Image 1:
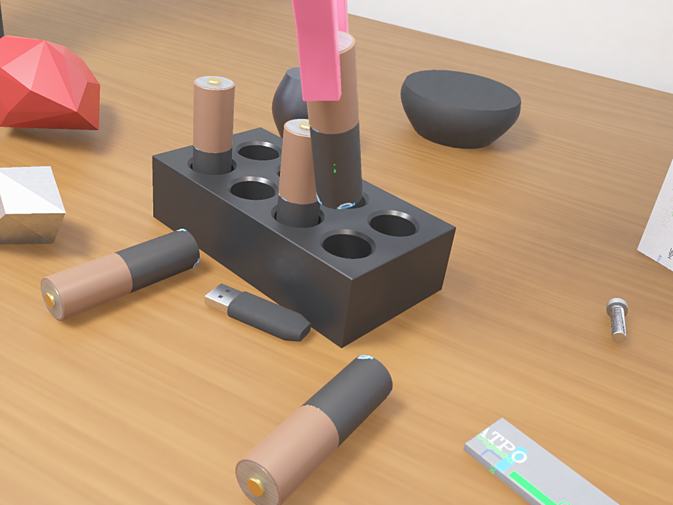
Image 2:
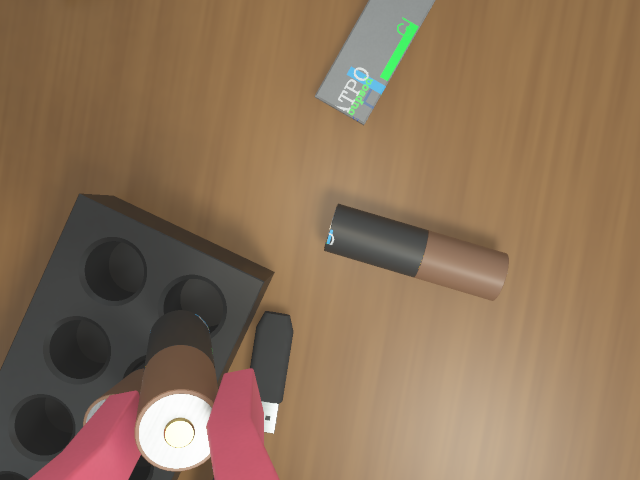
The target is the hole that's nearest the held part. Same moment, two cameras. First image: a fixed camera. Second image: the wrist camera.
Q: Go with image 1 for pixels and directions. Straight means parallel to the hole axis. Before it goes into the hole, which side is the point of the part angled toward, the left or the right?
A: It's angled toward the right.

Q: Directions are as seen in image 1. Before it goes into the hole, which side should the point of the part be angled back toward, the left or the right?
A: It should be angled back toward the left.

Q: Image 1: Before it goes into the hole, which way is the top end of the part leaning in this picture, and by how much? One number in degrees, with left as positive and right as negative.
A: 9°

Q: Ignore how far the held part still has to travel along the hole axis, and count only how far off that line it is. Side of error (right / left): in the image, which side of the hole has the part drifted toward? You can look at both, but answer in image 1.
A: Left

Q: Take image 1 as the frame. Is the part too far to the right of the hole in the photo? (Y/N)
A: N

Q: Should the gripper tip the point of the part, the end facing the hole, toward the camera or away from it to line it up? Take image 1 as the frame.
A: Toward the camera

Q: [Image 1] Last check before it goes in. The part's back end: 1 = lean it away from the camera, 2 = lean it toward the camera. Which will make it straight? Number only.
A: 1
